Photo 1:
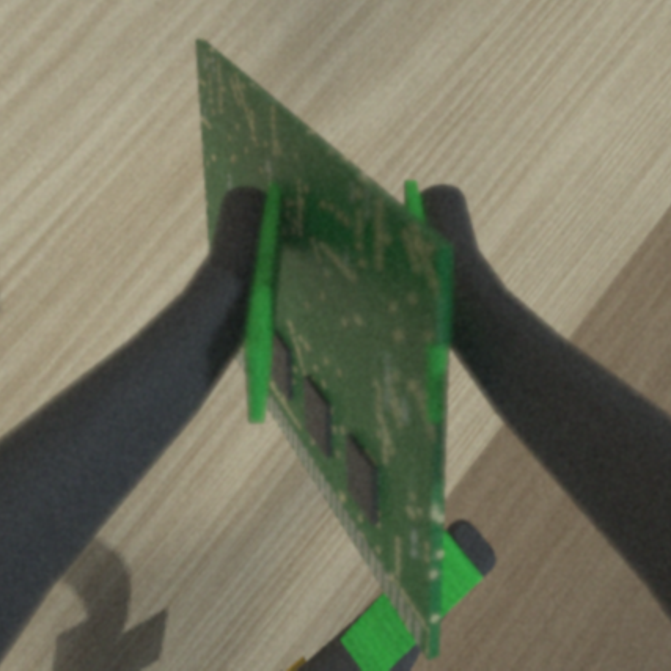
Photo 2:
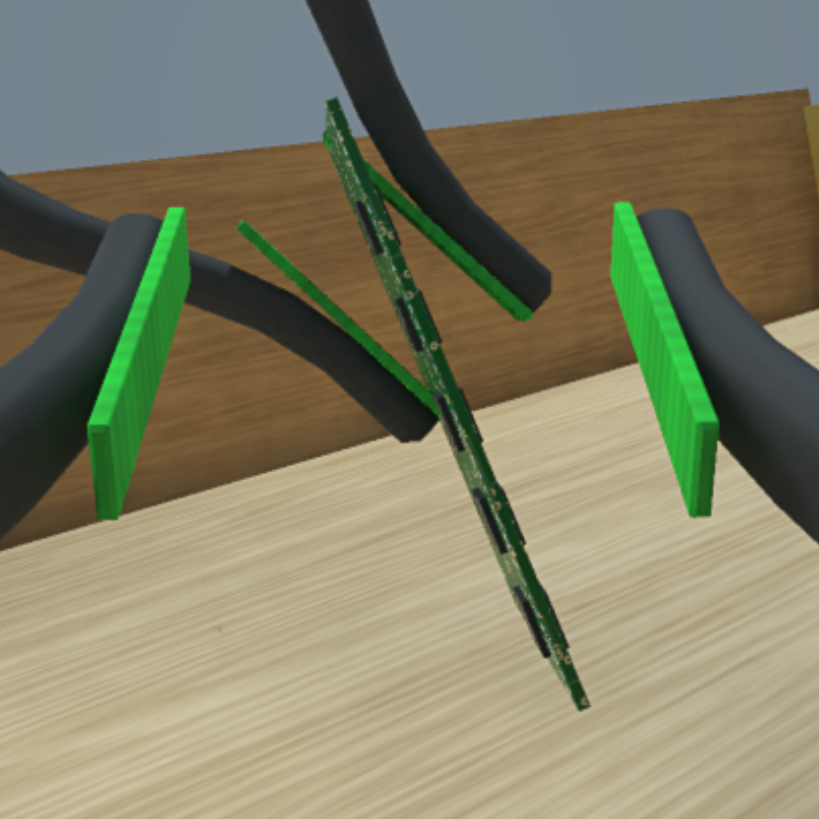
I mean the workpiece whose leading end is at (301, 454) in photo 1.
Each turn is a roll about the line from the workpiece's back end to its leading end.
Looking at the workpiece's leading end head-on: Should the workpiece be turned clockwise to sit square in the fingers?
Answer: no

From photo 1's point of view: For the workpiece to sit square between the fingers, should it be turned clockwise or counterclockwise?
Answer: clockwise

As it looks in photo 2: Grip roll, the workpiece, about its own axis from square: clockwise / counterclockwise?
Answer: clockwise

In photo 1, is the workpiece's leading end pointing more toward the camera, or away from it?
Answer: away

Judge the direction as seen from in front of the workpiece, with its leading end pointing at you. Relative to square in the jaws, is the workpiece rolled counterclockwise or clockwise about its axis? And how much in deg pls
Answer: clockwise, 25.1 degrees
